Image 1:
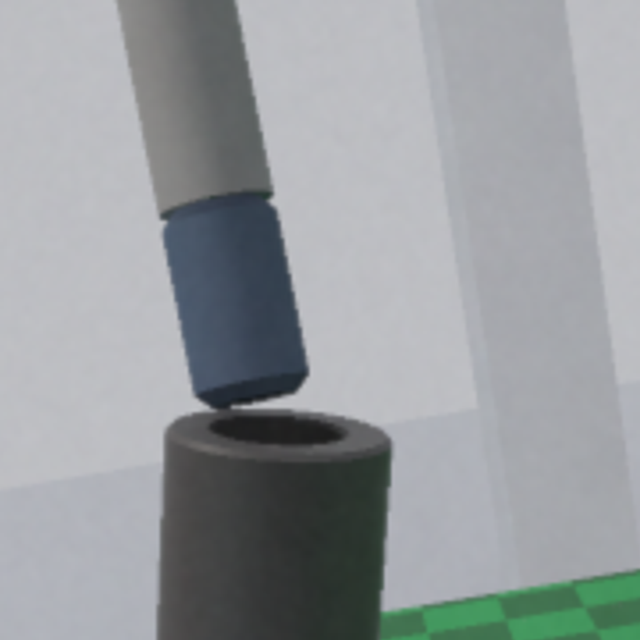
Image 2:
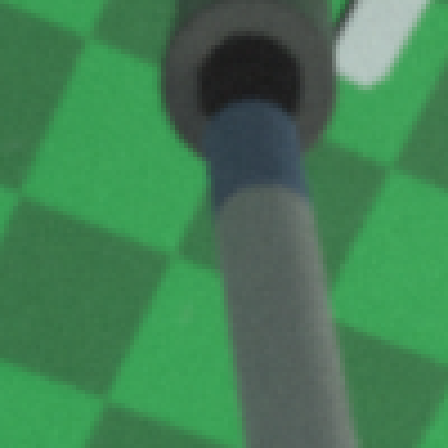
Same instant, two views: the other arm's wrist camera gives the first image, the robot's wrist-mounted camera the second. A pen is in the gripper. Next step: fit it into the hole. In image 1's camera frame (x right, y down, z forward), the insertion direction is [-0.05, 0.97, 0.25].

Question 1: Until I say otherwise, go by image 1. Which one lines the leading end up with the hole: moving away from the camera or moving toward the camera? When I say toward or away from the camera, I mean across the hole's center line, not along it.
Toward

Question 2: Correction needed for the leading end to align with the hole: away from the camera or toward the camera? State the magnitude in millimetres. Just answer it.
Toward, 3.5 mm
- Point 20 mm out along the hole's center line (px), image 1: [295, 119]
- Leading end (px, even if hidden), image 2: [248, 135]
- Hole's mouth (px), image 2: [248, 86]
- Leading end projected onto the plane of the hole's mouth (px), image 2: [249, 132]
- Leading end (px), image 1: [254, 399]
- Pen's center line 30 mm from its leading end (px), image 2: [285, 354]
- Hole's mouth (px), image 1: [278, 430]
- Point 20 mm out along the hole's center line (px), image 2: [245, 136]

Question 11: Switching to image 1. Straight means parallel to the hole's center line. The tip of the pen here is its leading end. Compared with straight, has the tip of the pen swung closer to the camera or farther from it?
closer

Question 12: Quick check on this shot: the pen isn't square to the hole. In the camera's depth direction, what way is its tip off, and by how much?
Toward the camera, 16°

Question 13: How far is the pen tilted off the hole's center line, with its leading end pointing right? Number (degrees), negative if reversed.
14

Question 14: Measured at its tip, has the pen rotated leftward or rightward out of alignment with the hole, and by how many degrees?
Rightward, 14°
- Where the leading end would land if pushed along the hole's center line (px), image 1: [253, 418]

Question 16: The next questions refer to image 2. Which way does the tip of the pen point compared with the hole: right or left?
Left
